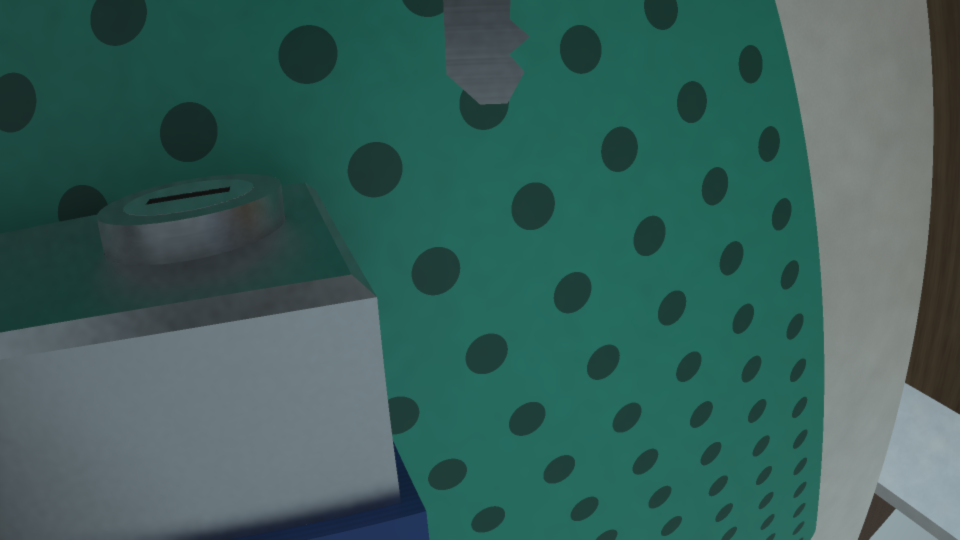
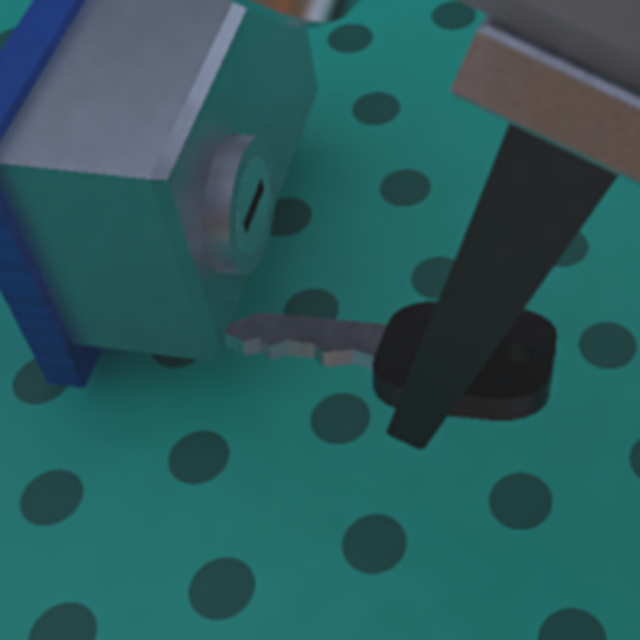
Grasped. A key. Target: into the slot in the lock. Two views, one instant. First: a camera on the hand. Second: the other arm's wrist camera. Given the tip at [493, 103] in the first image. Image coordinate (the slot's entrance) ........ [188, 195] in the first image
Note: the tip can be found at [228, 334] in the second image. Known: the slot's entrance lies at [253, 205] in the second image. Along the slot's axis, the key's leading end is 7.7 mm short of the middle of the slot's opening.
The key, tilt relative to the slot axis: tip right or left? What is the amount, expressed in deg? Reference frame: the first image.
1.8° right

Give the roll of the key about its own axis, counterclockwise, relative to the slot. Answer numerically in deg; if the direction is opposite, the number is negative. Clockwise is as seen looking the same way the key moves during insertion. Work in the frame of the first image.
-23.3

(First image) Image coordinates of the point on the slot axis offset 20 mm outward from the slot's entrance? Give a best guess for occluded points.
[171, 7]

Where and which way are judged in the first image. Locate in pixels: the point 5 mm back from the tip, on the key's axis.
[491, 51]

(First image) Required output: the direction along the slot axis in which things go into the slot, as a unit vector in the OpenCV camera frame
[0.01, 0.93, 0.37]

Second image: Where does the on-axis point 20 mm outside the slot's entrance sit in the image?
[385, 220]

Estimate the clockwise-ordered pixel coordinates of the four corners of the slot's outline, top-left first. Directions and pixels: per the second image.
[261, 176], [263, 189], [245, 235], [242, 223]

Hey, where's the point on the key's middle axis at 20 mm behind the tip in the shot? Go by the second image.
[385, 349]

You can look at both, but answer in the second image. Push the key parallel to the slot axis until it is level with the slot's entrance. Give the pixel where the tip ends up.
[169, 326]

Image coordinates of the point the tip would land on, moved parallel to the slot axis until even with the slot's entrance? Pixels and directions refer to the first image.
[493, 180]

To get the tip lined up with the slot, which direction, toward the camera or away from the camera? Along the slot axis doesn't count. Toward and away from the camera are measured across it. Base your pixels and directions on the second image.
away
